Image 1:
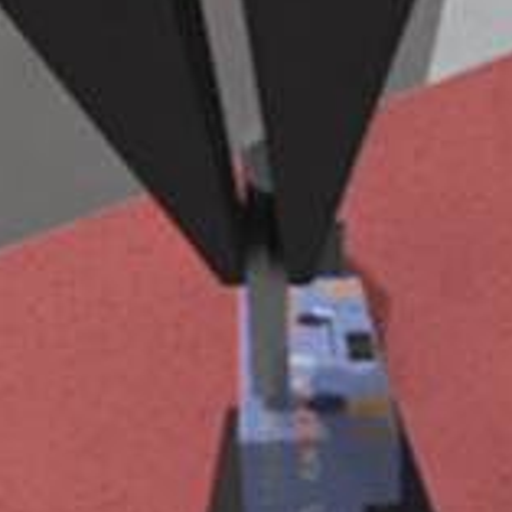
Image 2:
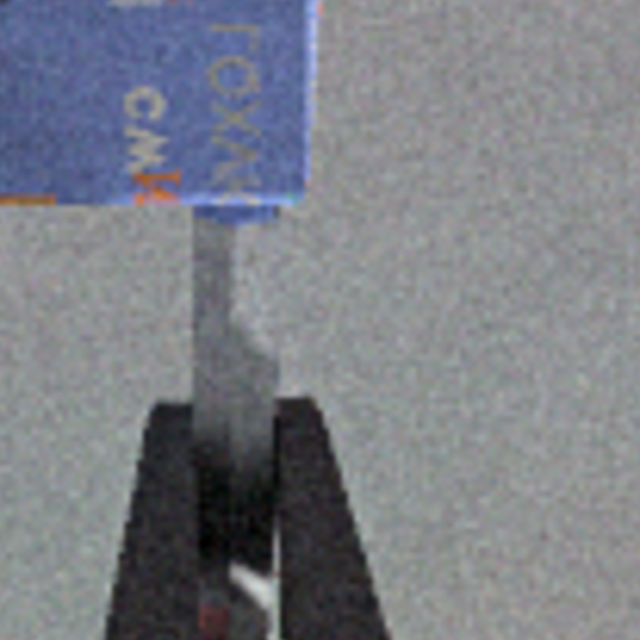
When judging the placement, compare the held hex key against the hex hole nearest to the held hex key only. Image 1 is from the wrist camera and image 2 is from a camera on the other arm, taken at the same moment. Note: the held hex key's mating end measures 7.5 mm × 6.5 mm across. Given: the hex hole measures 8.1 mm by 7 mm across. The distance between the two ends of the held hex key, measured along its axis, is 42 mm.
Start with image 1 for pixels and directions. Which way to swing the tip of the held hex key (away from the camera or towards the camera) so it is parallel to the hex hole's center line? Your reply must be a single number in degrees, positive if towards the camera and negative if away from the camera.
-7

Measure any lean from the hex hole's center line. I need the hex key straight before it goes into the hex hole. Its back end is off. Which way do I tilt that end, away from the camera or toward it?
Toward the camera.
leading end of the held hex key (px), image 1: [270, 392]

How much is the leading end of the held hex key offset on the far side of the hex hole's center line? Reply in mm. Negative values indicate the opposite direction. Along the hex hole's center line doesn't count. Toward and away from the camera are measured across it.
-0.5

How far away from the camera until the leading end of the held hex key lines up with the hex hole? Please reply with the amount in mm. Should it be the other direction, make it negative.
0.5
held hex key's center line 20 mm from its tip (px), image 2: [235, 430]
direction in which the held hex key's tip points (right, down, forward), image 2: [0.03, -0.87, -0.48]
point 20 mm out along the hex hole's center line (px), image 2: [122, 412]
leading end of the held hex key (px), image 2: [237, 202]
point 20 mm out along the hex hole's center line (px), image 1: [323, 290]
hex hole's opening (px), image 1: [327, 401]
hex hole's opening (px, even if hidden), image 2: [111, 168]

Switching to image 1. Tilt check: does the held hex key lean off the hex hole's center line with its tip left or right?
left

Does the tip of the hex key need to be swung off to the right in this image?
Yes.
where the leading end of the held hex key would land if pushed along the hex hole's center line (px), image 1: [271, 405]
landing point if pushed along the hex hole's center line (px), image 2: [236, 169]
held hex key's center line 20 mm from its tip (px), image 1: [266, 273]

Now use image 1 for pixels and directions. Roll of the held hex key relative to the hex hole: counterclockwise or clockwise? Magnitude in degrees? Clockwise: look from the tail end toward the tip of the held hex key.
Can't tell exactly from this view: probably between 5° clockwise and 29° counterclockwise. A closer look or another angle would help.
